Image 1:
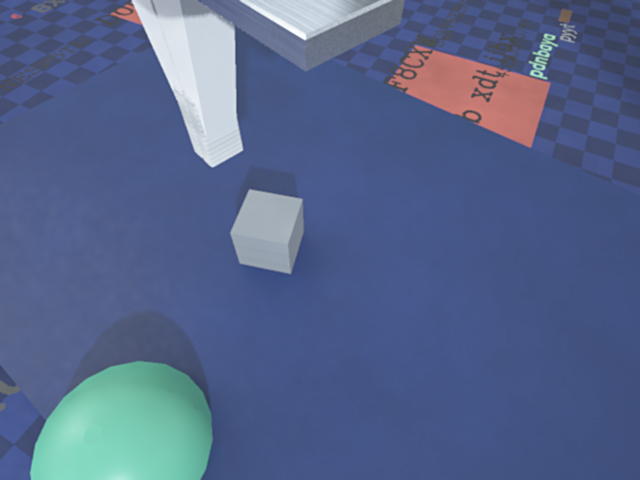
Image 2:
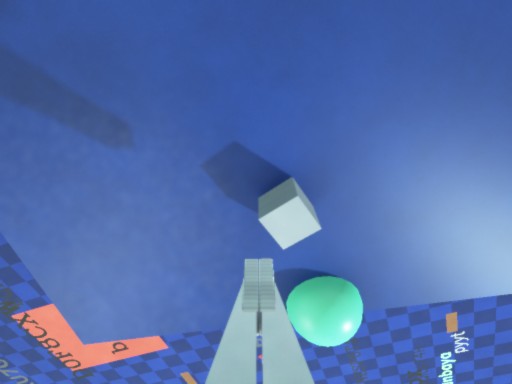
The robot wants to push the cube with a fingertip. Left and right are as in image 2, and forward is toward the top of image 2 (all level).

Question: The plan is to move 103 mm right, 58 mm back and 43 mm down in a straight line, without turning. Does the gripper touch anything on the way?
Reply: No.
